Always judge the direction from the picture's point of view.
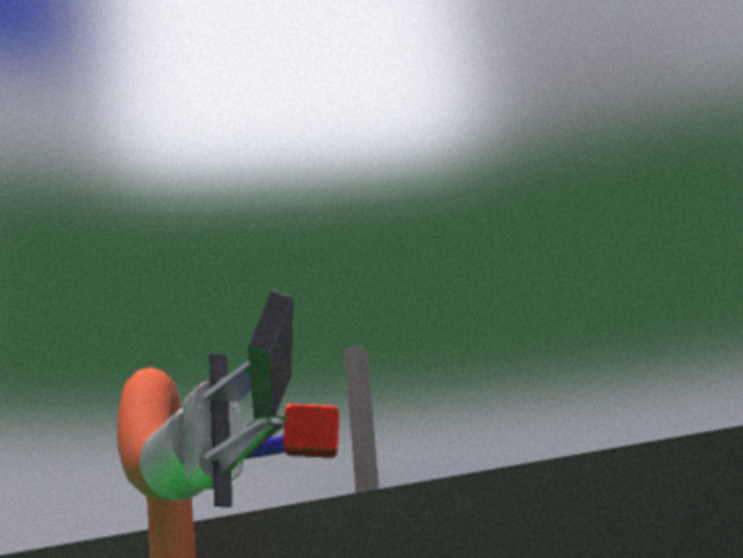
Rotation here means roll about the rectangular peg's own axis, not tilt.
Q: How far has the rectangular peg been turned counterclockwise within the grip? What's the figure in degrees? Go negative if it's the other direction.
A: -24
